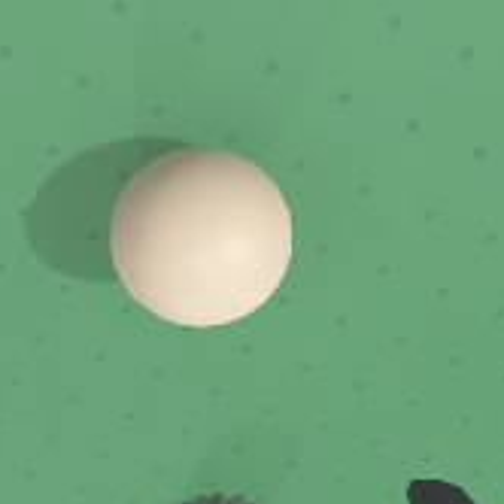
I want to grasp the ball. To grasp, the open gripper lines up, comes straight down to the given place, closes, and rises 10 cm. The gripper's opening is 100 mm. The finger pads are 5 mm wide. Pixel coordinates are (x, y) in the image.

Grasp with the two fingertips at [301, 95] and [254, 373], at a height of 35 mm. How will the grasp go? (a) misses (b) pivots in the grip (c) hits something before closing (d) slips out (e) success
d
